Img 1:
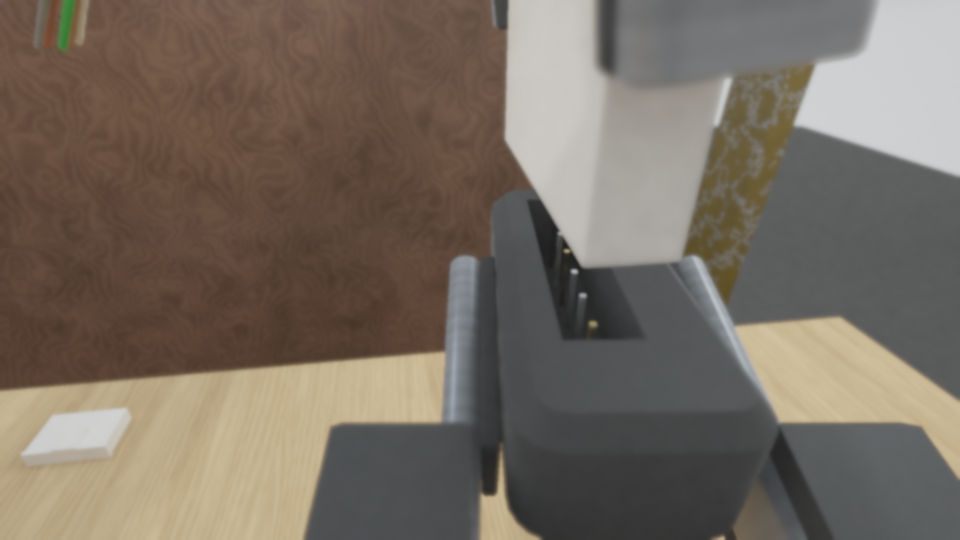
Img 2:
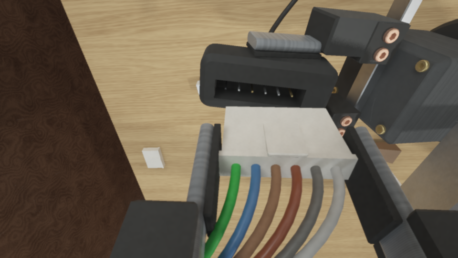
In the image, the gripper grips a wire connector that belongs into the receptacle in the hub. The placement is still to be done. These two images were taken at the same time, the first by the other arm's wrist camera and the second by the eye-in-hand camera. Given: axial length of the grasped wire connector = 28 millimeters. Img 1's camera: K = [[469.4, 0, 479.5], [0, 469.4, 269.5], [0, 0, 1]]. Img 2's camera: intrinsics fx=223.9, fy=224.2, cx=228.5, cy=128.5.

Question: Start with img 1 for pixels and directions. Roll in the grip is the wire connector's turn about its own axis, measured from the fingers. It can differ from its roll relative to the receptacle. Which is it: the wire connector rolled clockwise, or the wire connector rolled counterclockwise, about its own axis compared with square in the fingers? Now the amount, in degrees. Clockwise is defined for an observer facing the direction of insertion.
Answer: 0.0°
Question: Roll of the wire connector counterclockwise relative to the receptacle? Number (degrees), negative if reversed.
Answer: 6.1
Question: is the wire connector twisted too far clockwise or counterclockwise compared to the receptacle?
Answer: counterclockwise
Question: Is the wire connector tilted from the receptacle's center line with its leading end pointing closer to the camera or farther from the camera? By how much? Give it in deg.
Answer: 0.0°
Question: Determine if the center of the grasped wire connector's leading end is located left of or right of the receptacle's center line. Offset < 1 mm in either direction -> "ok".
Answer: Left
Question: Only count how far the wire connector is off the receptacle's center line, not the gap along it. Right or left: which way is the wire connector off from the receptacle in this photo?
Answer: It's off to the left.
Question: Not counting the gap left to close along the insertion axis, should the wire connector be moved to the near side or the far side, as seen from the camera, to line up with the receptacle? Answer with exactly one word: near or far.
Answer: far
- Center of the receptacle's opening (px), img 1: (571,251)
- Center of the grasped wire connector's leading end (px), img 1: (567,184)
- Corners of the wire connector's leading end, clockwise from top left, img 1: (505,141), (559,139), (679,263), (582,269)
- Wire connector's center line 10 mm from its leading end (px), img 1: (575,97)
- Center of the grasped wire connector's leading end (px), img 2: (274,115)
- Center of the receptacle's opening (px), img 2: (259,94)
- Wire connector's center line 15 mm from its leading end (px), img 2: (279,139)
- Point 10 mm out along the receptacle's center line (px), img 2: (260,105)
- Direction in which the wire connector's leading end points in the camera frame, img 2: [0.04, -0.60, 0.80]
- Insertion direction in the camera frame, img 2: [0.04, -0.60, 0.80]
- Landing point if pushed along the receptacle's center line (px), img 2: (270,100)
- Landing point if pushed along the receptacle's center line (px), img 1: (558,272)
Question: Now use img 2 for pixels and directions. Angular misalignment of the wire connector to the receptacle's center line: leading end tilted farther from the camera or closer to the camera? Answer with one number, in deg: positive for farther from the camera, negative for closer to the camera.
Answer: 0.0
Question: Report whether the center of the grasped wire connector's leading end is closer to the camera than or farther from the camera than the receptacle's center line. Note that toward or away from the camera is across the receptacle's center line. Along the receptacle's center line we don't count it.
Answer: Farther
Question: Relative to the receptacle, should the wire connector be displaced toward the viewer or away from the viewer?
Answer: Toward the viewer
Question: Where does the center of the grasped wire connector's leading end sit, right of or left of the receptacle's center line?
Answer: Right
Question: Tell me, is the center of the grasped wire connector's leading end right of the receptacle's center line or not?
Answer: Yes
